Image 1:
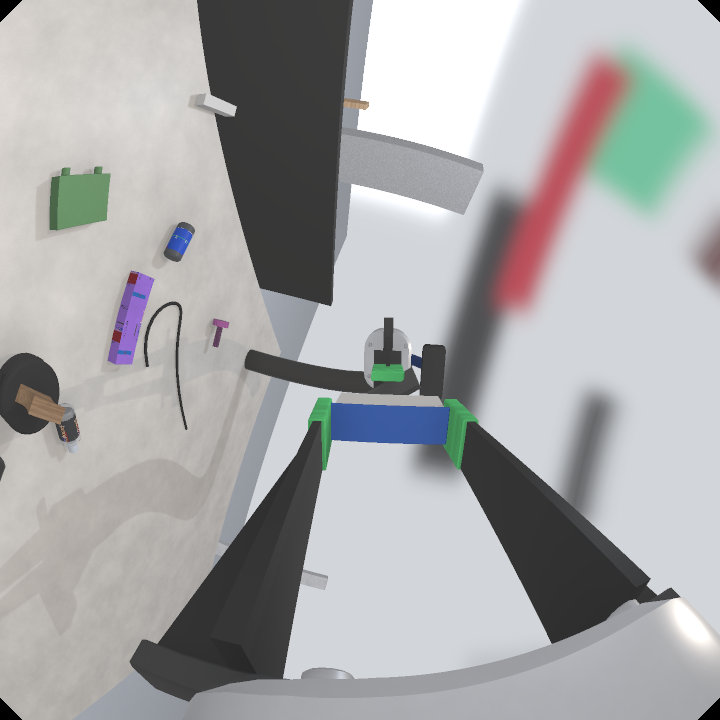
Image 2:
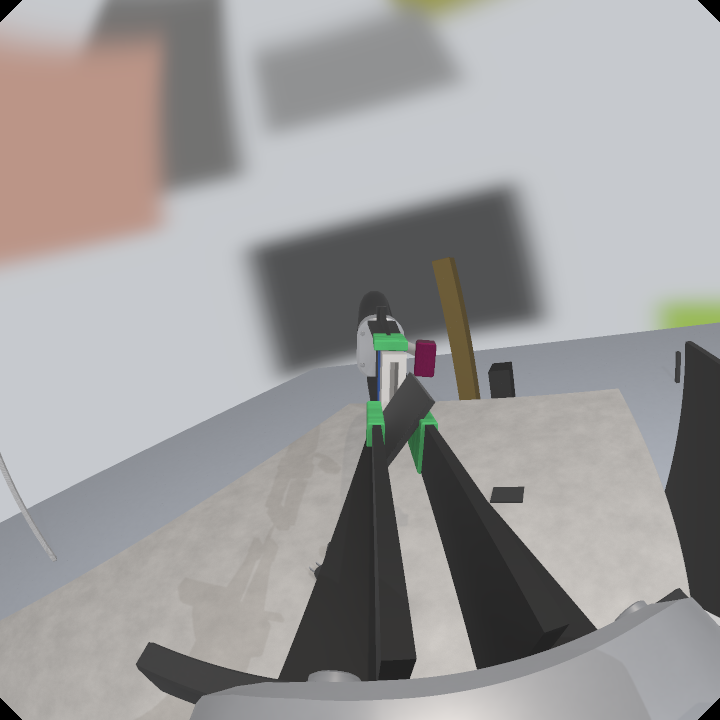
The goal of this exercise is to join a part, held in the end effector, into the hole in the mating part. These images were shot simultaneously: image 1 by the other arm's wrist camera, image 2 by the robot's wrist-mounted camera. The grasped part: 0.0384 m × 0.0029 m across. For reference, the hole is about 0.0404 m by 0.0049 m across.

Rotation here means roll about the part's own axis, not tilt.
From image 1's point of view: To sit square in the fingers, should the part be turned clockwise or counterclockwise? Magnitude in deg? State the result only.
clockwise, 32°

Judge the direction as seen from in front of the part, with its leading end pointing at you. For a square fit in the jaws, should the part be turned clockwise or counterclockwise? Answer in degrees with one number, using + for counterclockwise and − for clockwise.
-32
